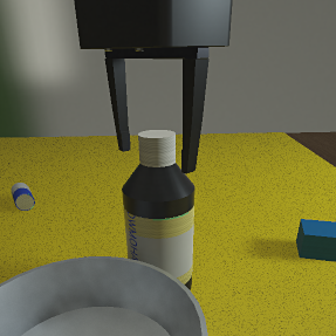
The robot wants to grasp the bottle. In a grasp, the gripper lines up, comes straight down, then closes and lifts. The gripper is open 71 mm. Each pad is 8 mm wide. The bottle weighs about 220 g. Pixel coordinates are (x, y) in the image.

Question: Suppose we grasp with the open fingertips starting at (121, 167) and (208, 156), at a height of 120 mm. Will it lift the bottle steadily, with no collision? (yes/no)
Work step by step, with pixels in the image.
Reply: Way in: clear.
The fingers overlap it by 20 mm from their tips.
Width at the pads: 27 mm
Once gripped, the pads press on it about 5° from head-on.
Weight: about 220 g
Center of mass: (159, 230), 6 mm horizontally from the middle of where it's gripped
The pads can hold that.
Answer: yes
